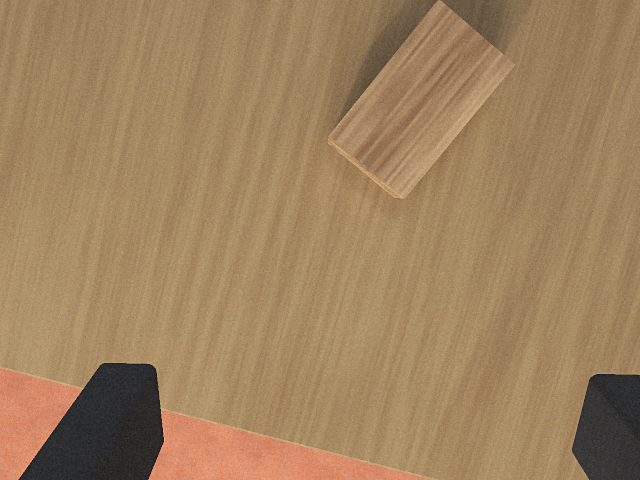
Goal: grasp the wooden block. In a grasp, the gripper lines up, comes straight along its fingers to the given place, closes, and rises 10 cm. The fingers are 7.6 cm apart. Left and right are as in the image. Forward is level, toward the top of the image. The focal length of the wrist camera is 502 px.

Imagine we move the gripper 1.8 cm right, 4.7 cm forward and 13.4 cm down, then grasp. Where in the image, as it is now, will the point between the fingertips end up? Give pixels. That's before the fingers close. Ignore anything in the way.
(382, 174)

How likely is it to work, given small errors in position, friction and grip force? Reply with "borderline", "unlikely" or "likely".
unlikely

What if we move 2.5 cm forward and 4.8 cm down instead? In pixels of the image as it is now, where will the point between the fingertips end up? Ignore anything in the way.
(353, 244)

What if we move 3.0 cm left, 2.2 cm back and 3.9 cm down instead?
(240, 425)
